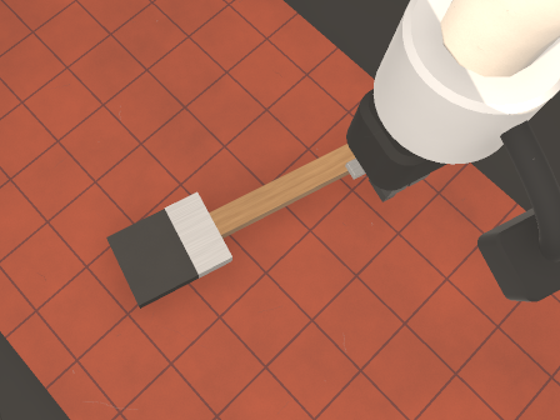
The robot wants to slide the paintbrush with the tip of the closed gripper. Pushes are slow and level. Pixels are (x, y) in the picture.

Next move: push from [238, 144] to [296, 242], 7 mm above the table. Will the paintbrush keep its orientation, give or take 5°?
No.
